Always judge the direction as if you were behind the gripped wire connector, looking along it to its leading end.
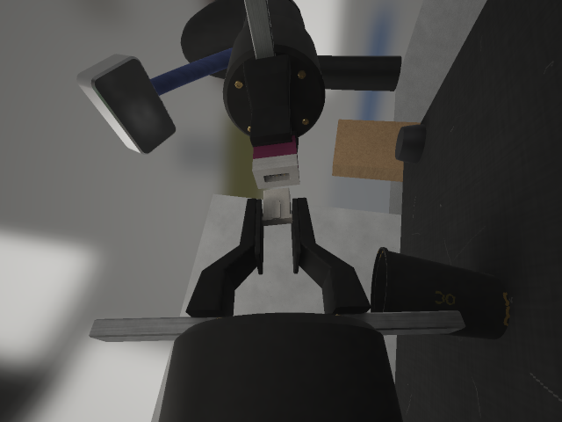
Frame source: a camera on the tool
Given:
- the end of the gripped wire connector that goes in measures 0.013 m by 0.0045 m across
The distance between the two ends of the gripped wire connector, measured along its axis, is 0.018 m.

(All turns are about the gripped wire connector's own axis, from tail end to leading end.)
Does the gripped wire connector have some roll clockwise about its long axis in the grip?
No
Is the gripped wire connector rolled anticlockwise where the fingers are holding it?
Yes
